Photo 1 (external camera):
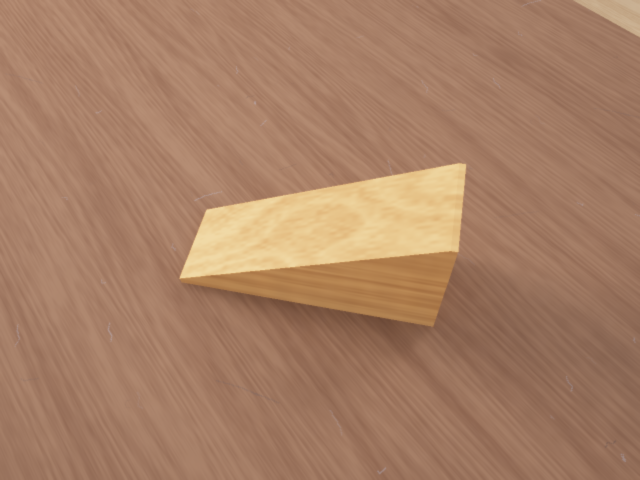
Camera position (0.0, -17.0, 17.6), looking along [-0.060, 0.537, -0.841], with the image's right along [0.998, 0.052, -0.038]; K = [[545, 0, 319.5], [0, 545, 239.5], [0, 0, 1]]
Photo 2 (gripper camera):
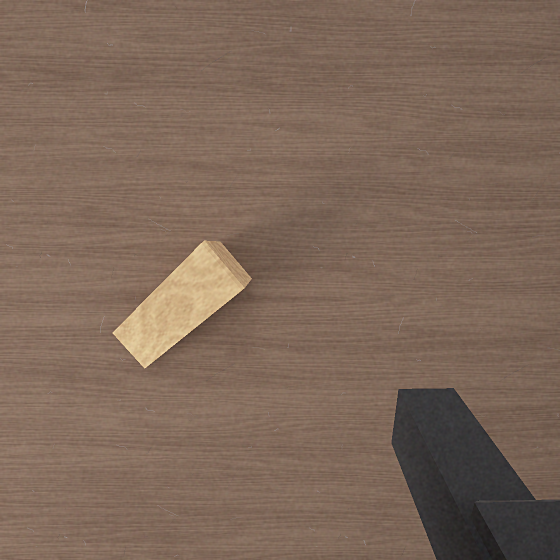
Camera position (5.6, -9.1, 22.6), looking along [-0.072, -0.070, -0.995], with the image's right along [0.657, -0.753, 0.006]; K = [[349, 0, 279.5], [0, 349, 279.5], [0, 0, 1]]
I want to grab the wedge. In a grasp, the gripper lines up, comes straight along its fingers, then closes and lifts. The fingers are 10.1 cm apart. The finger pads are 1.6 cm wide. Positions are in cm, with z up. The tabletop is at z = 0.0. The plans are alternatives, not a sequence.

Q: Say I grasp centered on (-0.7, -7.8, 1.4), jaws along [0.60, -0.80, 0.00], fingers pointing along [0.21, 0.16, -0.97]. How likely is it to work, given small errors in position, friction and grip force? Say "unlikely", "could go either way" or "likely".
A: could go either way

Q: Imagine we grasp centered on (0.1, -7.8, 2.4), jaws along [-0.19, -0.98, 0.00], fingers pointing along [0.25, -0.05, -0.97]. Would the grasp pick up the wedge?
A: Yes

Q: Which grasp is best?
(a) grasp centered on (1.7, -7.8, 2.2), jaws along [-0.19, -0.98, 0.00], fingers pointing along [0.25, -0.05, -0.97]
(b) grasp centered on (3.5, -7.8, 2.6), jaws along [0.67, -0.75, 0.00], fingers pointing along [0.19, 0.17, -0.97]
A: (a)
